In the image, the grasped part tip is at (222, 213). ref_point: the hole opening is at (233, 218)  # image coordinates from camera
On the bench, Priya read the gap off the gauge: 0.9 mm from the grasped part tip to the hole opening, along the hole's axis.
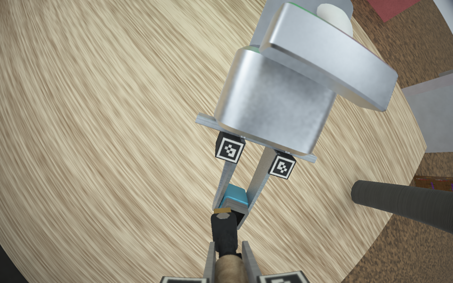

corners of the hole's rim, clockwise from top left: (228, 208), (245, 214), (237, 227), (221, 221)
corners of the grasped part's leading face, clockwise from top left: (215, 208), (227, 207), (228, 217), (216, 218)
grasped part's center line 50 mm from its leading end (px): (227, 252)
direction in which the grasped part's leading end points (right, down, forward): [-0.09, -0.16, 0.98]
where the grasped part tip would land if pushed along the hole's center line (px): (222, 212)

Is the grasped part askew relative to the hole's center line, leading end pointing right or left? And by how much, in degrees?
left, 2 degrees

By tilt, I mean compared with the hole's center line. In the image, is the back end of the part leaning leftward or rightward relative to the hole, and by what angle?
Rightward, 2°

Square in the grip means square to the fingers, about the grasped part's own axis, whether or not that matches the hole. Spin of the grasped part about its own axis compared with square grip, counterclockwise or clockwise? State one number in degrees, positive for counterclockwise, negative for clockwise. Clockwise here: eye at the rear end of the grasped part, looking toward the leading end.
2

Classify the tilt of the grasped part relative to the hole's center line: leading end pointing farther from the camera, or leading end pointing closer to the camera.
farther

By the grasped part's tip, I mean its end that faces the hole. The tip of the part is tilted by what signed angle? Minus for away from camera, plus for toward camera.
-7°

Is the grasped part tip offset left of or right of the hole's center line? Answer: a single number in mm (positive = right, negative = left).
-8.1

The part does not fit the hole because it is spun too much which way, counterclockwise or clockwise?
counterclockwise

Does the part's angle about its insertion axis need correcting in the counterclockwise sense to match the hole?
No.

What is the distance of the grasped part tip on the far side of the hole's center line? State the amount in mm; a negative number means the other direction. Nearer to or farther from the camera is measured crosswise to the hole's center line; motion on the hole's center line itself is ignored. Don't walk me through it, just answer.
-6.3
